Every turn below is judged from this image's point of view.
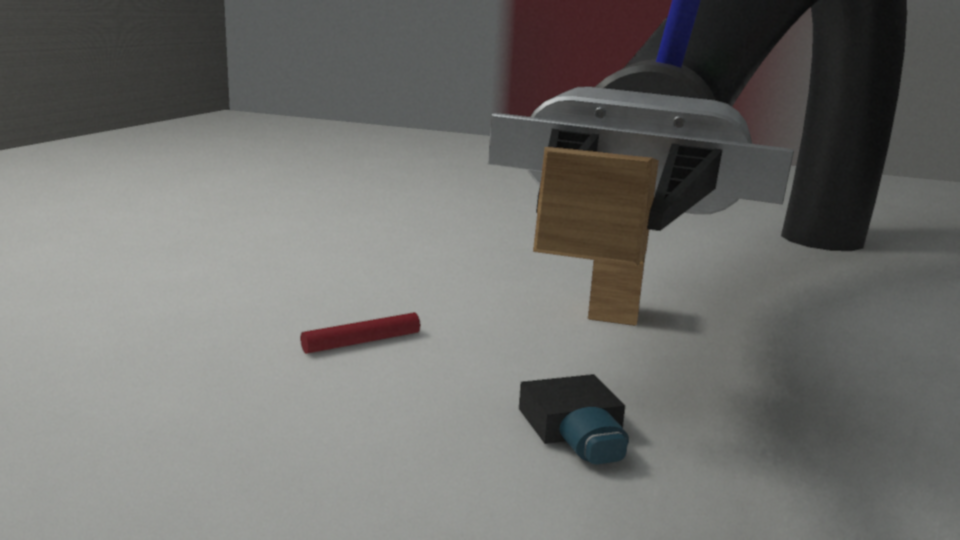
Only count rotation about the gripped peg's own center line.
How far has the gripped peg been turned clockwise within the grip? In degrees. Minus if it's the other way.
-2
